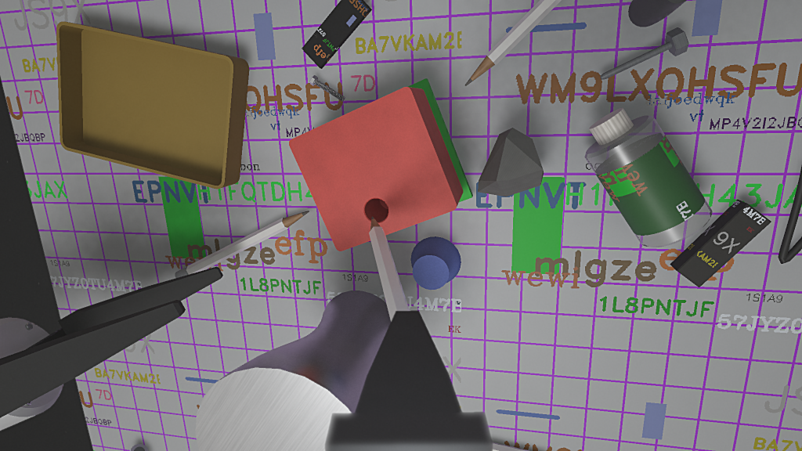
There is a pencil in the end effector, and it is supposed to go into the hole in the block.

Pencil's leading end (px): (372, 217)
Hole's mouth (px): (376, 210)
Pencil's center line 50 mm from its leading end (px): (383, 255)
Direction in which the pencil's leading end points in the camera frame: [-0.18, -0.43, 0.89]
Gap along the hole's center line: 6 mm
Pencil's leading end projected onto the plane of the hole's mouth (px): (375, 214)
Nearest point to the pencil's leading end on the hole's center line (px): (373, 212)
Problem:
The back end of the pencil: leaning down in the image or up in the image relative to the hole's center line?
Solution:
Down
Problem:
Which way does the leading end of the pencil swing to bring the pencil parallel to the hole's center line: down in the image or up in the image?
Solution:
Down
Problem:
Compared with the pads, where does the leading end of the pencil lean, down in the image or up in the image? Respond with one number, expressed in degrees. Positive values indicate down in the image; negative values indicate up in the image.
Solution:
-10
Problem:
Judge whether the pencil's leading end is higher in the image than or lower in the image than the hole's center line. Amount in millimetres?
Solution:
Lower, 3 mm
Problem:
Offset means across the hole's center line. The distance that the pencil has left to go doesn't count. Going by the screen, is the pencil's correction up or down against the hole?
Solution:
The correction is up on the screen.
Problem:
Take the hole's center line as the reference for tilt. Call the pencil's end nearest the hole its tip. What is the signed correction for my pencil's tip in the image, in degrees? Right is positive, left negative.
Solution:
22°
